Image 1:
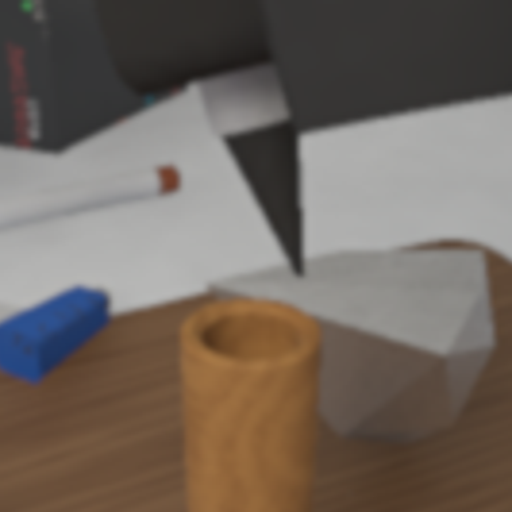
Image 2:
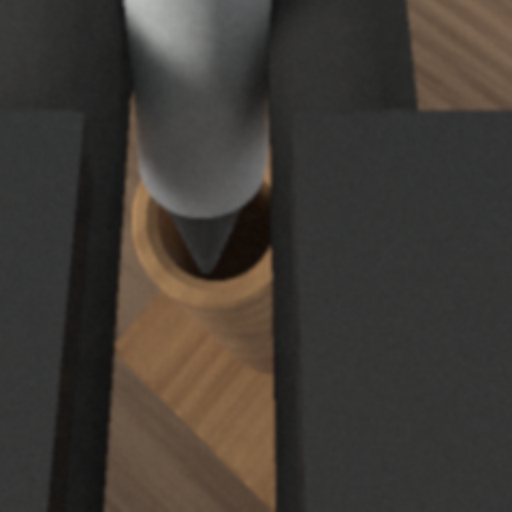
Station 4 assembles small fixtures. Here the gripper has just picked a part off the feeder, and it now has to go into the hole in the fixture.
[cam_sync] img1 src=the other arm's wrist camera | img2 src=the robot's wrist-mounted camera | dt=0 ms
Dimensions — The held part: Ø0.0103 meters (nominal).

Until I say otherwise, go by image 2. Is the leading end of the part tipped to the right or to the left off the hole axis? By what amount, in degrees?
5° left

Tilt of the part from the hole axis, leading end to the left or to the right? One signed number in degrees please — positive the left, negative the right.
5

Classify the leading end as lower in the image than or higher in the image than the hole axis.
Lower

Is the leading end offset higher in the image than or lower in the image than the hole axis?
Lower

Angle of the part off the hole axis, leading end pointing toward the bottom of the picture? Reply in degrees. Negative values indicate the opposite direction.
20

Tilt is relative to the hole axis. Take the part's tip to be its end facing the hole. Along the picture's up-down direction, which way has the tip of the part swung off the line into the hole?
Downward
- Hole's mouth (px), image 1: [251, 329]
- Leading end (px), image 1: [300, 276]
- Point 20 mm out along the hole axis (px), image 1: [252, 166]
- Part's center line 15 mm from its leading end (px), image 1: [264, 144]
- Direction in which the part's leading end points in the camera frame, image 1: [0.26, 0.88, 0.40]
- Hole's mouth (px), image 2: [216, 216]
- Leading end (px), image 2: [206, 268]
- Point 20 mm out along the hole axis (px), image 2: [188, 172]
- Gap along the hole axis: 8 mm
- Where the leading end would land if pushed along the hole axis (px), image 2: [216, 280]
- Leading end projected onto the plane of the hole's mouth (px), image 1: [298, 339]
